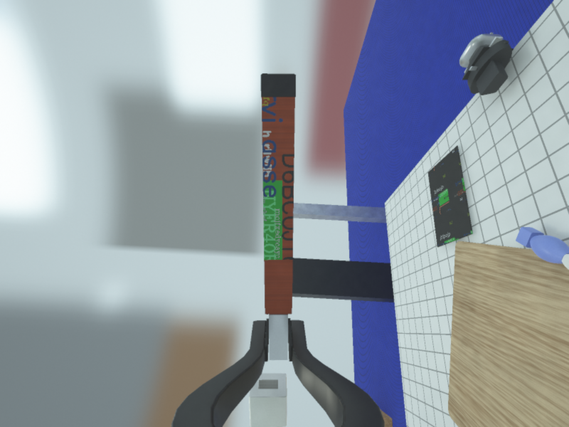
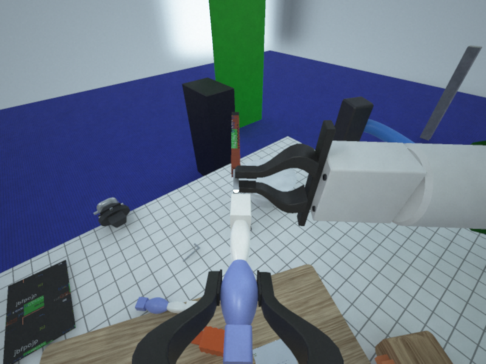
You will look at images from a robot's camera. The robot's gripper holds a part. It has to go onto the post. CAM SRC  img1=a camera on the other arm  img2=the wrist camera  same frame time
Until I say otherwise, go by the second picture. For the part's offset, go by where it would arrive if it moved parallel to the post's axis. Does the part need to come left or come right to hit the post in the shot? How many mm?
Left, 3.5 mm
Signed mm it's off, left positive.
-3.5 mm
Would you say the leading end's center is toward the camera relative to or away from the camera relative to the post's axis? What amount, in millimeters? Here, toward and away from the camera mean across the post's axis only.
4.8 mm toward
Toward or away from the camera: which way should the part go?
Away from the camera
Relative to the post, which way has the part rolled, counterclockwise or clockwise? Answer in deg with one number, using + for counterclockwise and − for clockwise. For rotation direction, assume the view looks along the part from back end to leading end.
0
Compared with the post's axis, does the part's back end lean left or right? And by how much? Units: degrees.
2 degrees left
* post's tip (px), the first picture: (278, 358)
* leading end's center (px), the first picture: (268, 384)
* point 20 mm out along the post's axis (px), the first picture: (278, 391)
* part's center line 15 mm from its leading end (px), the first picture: (268, 407)
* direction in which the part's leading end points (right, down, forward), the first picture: [0.00, -0.95, -0.30]
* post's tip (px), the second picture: (236, 195)
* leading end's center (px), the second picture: (240, 202)
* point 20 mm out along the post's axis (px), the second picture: (236, 216)
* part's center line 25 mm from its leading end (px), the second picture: (240, 232)
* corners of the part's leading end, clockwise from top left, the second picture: (231, 193), (250, 193), (249, 210), (231, 210)
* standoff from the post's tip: 11.7 mm
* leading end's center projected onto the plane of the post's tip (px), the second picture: (240, 190)
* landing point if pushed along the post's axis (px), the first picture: (268, 364)
